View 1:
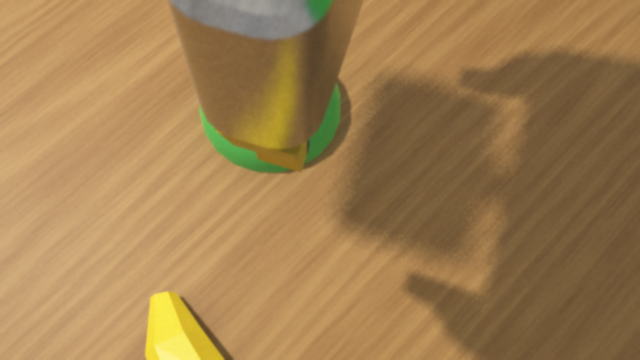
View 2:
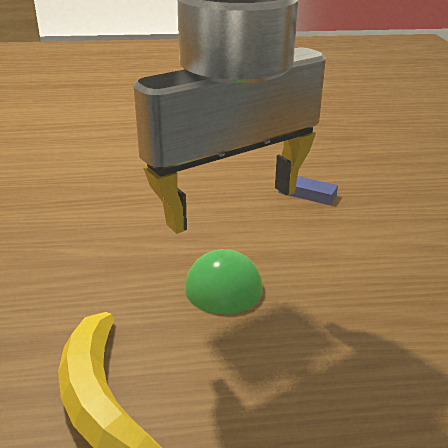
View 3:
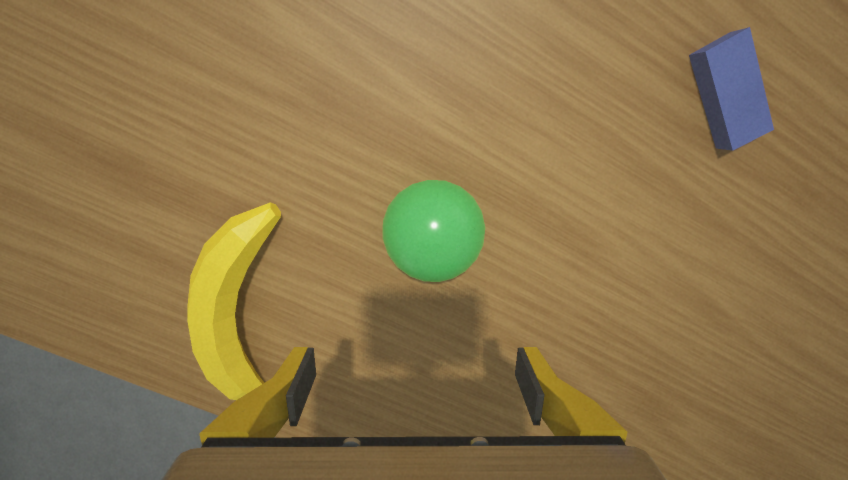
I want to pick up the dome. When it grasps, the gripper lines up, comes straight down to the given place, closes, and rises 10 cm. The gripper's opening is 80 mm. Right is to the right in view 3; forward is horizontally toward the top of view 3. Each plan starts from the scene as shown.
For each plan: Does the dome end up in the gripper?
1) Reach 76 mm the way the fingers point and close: No.
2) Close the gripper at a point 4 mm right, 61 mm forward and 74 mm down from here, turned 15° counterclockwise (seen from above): No.
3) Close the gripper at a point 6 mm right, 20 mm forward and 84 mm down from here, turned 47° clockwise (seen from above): Yes.
